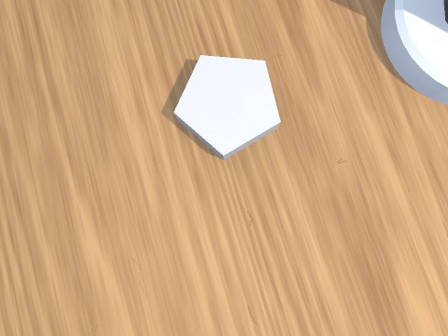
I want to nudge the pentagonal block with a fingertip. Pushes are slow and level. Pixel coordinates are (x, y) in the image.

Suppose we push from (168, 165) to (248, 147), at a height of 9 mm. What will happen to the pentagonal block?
It slides, and turns counterclockwise by about 35° (seen from above).
